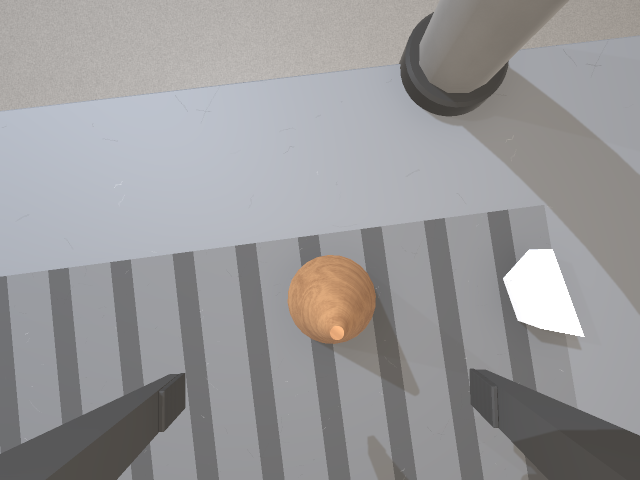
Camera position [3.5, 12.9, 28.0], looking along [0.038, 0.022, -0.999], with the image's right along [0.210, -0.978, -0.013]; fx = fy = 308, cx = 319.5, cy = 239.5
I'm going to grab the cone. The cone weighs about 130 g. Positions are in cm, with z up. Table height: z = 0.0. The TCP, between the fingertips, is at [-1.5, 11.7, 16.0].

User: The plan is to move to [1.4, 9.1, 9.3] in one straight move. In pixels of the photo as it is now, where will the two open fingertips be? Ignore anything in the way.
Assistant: [289, 301] and [469, 298]

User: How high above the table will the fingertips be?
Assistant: 9.3 cm

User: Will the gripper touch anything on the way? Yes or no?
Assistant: No

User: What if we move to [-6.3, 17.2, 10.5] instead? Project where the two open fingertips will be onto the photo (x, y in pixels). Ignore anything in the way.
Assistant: [116, 409] and [308, 406]

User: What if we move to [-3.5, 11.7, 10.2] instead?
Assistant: [224, 378] and [414, 375]

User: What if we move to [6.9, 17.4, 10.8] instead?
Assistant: [163, 178] and [354, 174]

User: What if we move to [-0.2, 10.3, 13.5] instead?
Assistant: [246, 345] and [480, 341]

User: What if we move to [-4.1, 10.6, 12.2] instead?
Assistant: [231, 411] and [446, 408]

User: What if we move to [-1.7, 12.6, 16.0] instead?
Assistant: [162, 390] and [445, 386]

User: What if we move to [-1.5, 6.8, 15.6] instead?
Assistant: [312, 412] and [588, 408]

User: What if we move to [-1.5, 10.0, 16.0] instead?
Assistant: [230, 400] and [515, 396]
